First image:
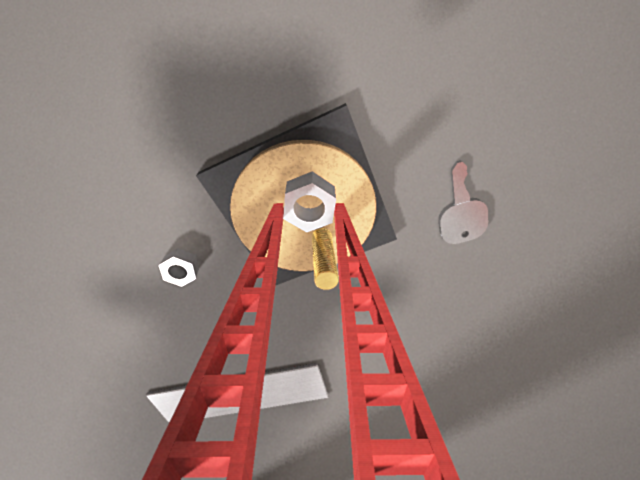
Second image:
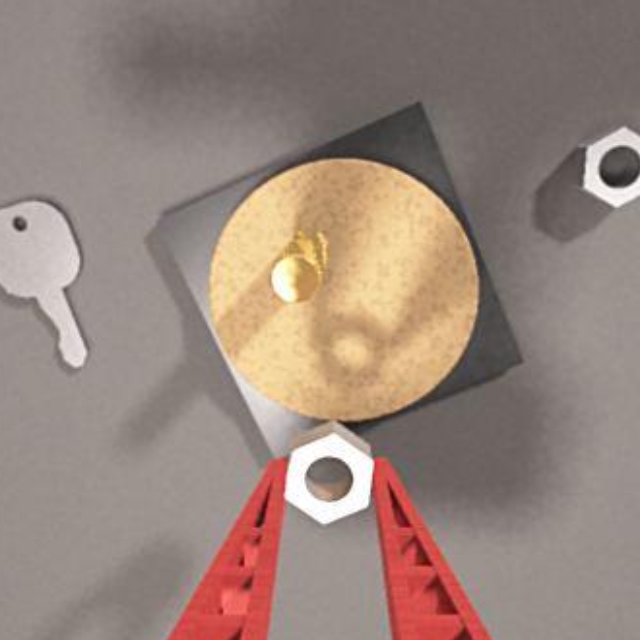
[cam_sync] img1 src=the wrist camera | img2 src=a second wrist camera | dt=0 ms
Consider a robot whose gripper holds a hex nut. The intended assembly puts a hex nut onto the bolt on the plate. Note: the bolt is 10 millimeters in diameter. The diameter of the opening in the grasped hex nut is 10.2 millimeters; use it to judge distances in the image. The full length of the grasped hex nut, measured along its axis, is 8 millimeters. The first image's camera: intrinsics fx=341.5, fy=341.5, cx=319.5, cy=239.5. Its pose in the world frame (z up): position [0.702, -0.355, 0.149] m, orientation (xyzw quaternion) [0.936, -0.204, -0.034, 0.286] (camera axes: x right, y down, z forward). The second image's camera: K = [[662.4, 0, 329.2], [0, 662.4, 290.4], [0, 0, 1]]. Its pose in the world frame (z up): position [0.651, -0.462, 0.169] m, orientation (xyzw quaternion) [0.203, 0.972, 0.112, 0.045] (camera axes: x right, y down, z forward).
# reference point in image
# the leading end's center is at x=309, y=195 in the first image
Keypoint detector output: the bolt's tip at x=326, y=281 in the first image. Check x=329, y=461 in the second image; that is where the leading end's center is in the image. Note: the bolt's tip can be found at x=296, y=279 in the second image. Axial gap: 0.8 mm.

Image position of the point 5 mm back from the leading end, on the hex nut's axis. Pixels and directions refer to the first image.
x=309, y=203

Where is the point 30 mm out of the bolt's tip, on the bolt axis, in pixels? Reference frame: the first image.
x=333, y=339

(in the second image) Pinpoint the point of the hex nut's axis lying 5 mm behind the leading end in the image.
x=328, y=471

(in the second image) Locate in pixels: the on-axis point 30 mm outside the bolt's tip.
x=278, y=322

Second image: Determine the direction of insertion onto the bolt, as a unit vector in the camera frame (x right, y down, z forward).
[0.04, -0.24, 0.97]

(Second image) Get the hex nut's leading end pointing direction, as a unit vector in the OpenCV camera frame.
[0.00, -0.17, 0.99]

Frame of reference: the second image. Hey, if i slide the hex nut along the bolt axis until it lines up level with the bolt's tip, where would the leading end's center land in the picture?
x=329, y=459

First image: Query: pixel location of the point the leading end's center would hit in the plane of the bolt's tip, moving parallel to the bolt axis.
x=309, y=194

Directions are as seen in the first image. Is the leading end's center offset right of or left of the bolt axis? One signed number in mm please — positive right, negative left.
-3.4

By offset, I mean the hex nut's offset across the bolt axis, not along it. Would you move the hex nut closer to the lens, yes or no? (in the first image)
No

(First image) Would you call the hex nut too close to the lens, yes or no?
Yes

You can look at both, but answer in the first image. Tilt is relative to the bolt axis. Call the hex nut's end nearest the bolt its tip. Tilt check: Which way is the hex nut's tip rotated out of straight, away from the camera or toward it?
The tip is rotated 4° toward the camera.

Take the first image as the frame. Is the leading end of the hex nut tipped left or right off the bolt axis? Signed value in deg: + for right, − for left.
3
